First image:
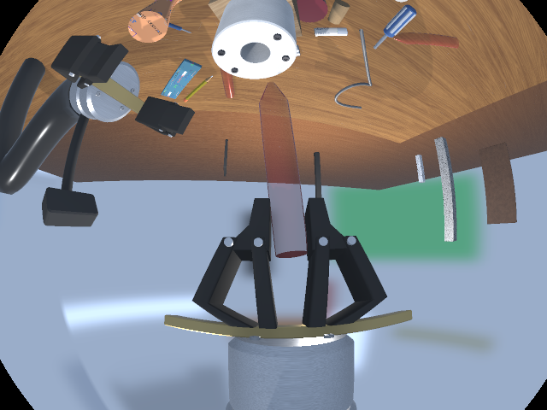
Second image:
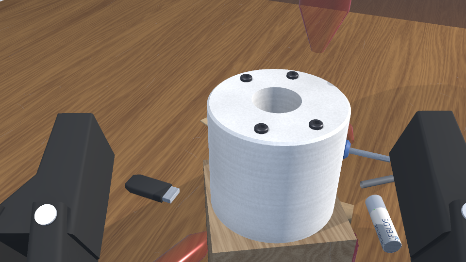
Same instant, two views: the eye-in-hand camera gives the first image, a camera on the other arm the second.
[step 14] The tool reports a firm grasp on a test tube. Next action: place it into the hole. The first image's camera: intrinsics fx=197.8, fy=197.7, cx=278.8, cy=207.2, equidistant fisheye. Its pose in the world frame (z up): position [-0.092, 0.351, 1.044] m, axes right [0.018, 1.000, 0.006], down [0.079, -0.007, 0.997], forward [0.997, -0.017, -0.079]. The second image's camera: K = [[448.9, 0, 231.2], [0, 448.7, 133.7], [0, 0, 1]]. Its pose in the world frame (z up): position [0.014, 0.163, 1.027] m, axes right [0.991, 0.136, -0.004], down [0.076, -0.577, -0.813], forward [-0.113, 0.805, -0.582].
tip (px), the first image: [270, 83]
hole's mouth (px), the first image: [255, 53]
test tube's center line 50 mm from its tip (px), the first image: [278, 143]
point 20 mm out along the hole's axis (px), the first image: [253, 71]
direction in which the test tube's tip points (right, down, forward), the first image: [-0.12, -0.99, 0.04]
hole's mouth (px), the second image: [276, 99]
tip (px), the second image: [317, 51]
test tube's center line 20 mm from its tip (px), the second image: [324, 3]
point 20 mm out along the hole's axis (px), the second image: [279, 57]
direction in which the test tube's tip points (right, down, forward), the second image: [-0.05, 0.87, 0.50]
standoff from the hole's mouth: 19.0 mm
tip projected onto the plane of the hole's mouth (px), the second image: [312, 89]
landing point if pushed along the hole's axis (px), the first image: [271, 66]
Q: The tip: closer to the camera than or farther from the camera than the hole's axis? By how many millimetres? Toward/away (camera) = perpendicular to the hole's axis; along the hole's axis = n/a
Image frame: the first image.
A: farther, 14.4 mm
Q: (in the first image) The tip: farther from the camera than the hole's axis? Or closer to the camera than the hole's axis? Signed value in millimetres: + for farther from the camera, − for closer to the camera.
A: 14.4
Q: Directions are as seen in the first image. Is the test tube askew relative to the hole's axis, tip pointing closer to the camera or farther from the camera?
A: closer
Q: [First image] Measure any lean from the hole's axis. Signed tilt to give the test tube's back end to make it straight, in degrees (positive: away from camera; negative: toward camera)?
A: -2°
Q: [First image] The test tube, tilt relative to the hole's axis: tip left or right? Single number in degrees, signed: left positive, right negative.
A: 6
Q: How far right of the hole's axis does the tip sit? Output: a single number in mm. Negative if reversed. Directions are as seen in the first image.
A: 12.6
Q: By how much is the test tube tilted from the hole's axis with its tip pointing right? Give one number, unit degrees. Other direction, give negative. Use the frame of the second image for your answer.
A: -2
